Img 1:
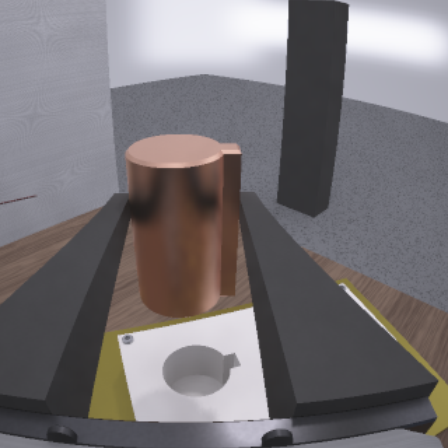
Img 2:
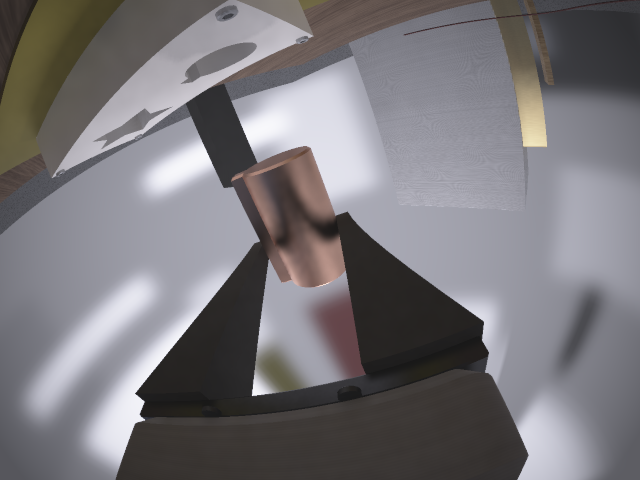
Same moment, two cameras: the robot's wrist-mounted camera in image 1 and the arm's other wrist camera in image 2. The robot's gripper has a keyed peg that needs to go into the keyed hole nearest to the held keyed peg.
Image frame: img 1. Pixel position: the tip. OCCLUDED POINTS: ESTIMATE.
(180, 292)
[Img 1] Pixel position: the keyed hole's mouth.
(196, 369)
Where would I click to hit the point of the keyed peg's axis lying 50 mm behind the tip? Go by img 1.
(176, 188)
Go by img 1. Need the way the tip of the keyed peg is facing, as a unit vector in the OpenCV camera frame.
[0.00, 0.89, 0.47]
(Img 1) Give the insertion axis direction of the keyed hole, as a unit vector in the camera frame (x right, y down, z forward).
[0.00, 0.89, 0.47]
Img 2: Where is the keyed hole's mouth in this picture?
(220, 60)
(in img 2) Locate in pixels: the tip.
(275, 159)
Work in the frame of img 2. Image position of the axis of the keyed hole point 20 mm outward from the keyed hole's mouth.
(235, 96)
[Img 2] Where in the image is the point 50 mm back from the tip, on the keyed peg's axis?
(311, 244)
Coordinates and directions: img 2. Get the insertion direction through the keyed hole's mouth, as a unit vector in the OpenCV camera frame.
[-0.34, -0.83, -0.44]
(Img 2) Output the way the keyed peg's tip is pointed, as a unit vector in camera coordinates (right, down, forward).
[-0.34, -0.83, -0.44]
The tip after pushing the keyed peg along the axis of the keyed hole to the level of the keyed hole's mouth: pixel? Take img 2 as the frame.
(232, 54)
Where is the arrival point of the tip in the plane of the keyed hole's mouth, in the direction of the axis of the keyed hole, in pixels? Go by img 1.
(184, 371)
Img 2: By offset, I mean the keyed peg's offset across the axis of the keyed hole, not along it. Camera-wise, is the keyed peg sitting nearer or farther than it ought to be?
nearer
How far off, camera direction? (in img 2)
2.3 mm too close to the camera.
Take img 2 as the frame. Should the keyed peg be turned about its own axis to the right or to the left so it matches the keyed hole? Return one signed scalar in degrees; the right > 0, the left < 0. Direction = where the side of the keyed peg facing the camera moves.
-17
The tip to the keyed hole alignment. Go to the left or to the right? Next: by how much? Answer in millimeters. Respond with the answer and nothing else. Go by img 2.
Left, 5.9 mm
